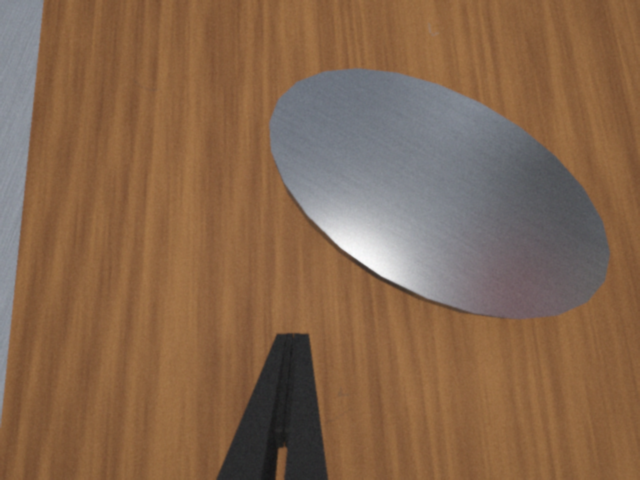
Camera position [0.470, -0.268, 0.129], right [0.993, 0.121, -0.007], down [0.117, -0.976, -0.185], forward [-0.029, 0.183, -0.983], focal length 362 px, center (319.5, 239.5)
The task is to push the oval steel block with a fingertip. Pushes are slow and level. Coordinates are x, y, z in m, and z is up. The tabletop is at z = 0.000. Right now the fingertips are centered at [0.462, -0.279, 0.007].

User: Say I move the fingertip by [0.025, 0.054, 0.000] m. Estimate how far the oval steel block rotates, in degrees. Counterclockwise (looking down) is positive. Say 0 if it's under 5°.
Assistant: -14

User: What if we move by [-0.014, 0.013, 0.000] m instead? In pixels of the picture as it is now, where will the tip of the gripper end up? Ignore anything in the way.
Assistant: [257, 294]

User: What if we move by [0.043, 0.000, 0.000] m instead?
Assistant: [427, 356]

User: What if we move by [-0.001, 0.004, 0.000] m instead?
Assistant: [293, 328]

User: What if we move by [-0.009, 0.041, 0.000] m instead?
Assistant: [285, 214]

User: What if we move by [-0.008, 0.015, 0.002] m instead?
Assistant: [275, 291]

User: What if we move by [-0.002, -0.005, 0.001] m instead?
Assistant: [284, 354]
